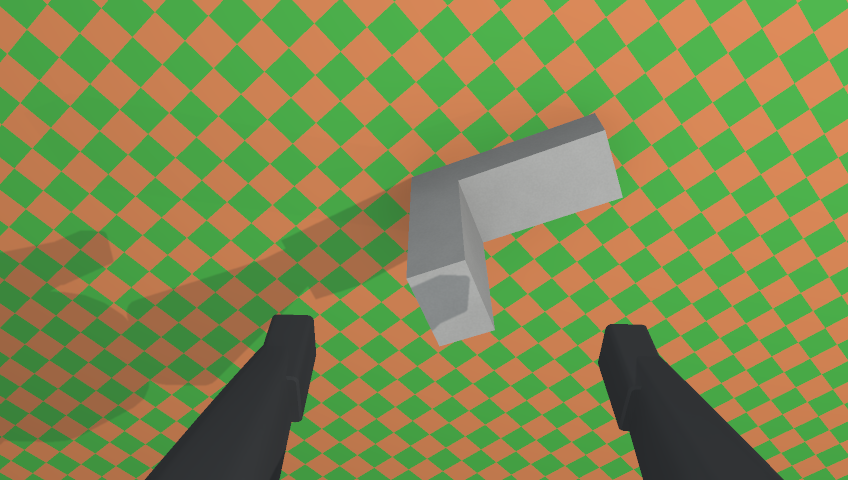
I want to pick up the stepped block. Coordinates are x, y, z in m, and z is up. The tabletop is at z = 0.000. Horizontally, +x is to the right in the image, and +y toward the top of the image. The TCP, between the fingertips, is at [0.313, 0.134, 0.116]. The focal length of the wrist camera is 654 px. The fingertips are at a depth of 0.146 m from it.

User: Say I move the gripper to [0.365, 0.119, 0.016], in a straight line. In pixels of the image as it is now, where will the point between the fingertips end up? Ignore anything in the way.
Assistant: [589, 194]

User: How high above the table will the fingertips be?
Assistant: 0.016 m

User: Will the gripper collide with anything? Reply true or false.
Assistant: true

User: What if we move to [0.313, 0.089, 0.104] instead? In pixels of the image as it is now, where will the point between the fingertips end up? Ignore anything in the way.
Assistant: [452, 438]

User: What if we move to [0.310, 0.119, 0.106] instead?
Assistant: [442, 362]
